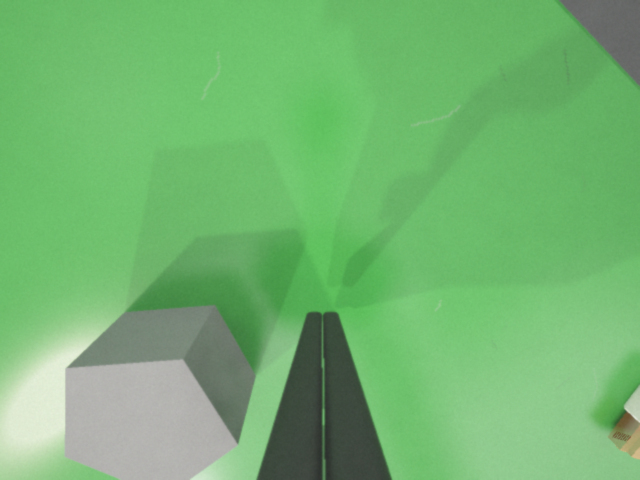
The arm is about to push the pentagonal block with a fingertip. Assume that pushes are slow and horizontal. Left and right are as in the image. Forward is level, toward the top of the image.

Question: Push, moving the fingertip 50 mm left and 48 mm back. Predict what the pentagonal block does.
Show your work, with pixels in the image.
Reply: The push goes from (322, 326) to (194, 432).
In the image, it goes mostly left.
The center of mass is at (165, 391). Projected to the push's height, it's at (170, 382).
The push's line passes below the center of mass.
Pushing left, below the center of mass, turns it clockwise.
Answer: It slides, and turns clockwise by about 55° (seen from above).
